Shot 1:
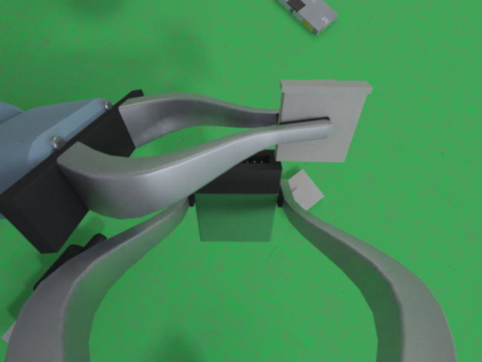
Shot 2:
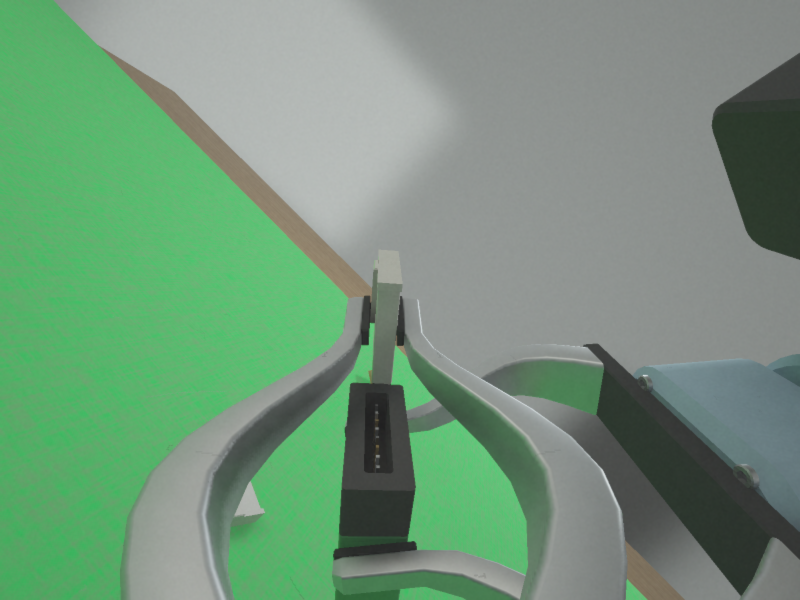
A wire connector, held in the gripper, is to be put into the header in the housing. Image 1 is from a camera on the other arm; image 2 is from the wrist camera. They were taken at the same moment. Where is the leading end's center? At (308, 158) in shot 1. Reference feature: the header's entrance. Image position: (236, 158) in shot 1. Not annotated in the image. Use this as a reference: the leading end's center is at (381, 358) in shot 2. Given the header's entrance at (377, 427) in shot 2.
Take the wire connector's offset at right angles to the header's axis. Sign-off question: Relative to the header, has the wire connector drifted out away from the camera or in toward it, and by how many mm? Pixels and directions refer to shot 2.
Out away from the camera, 29 mm
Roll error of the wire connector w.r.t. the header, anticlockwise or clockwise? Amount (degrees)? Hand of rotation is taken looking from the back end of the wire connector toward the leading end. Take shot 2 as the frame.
clockwise, 1°
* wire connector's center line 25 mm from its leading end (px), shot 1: (322, 96)
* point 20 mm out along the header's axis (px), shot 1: (236, 112)
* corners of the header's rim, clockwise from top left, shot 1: (203, 154), (269, 154), (270, 163), (201, 162)
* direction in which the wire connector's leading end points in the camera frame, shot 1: [-0.01, 0.77, 0.64]
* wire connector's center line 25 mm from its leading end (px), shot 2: (388, 279)
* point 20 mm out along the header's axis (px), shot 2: (384, 353)
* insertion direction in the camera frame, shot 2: [-0.10, 0.92, 0.37]
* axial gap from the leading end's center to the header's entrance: 0.002 m
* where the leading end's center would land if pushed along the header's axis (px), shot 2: (381, 363)
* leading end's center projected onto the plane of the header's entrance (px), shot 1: (307, 161)
